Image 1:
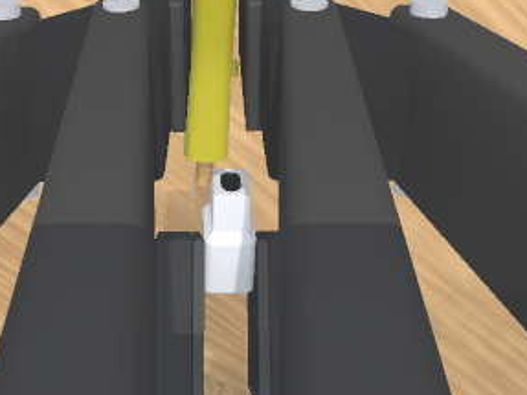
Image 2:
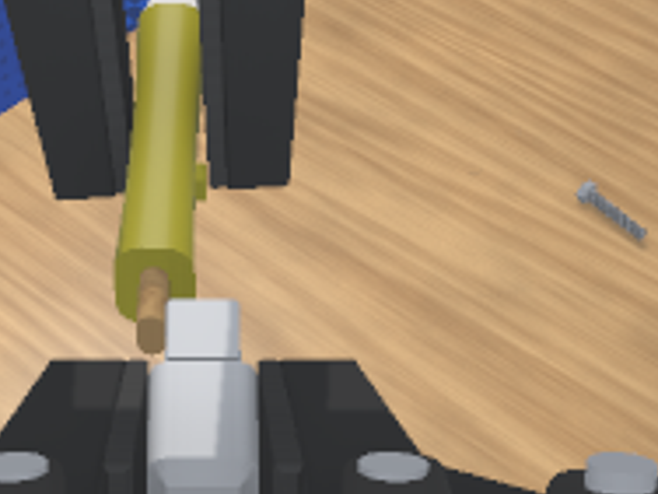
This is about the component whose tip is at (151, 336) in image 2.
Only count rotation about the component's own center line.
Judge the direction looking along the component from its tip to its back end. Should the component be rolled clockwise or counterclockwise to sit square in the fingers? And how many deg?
2.6° counterclockwise
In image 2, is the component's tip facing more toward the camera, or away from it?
Toward
